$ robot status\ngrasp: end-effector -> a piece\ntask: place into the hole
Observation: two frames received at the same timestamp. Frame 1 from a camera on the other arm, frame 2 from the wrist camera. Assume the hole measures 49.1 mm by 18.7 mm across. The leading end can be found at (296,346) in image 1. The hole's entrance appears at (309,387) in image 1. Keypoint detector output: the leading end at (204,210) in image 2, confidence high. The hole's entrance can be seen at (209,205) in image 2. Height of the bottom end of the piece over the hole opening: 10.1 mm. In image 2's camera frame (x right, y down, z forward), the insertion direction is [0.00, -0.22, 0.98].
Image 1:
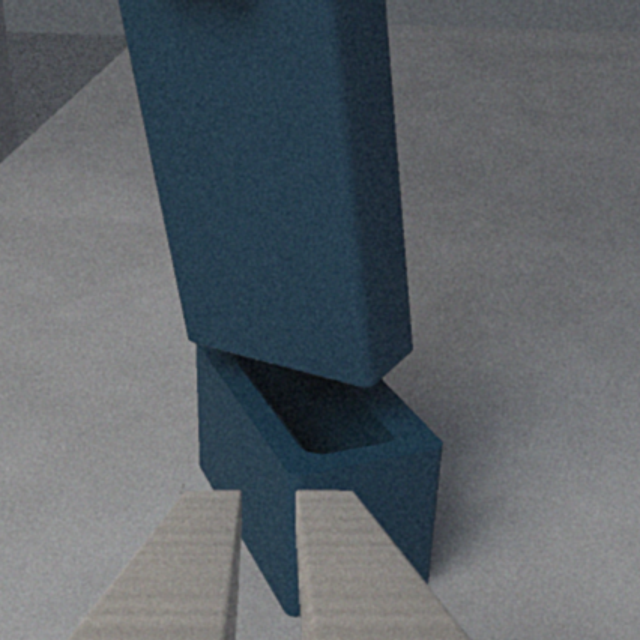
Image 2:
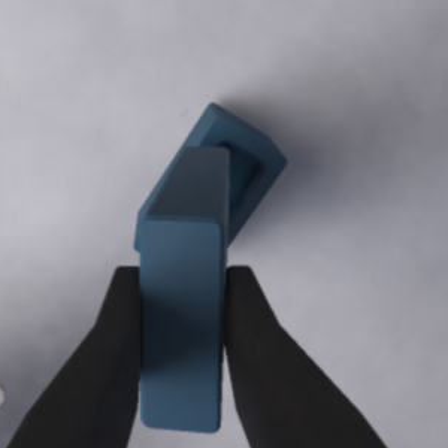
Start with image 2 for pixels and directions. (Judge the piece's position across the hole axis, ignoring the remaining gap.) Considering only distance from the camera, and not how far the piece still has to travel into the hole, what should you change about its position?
Move it farther from the camera

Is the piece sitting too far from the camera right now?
No

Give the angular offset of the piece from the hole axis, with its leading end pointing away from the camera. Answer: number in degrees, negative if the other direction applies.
6

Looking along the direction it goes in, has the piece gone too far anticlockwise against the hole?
Yes

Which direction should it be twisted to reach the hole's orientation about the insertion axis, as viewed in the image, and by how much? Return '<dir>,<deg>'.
clockwise,32

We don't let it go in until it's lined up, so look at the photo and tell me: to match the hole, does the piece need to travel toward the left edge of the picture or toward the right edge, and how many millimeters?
Toward the right edge, 2.1 mm

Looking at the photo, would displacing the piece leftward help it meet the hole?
No
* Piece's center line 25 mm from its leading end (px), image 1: (280,235)
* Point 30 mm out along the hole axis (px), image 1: (312,254)
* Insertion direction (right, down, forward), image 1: [-0.01, 0.86, 0.51]
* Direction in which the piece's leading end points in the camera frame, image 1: [0.14, 0.82, 0.55]
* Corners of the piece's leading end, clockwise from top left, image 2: (183,148), (227,149), (224,271), (182,269)
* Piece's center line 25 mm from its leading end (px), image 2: (200,232)
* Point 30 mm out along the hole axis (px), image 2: (216,237)
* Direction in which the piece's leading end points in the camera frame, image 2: [0.13, -0.13, 0.98]
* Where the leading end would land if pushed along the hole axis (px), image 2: (202,200)
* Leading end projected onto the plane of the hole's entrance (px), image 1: (295,389)

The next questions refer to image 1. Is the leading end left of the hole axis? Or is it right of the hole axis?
Left
